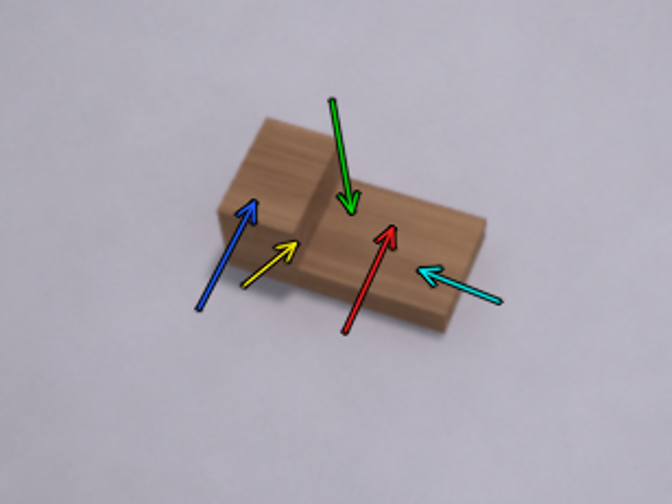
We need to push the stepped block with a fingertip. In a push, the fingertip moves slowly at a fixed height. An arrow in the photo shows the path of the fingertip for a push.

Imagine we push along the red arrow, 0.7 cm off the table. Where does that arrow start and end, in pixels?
From [344, 332] to [392, 228]

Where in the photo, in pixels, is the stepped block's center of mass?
[328, 223]

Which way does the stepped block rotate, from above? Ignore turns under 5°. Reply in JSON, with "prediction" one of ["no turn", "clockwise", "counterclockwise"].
{"prediction": "counterclockwise"}
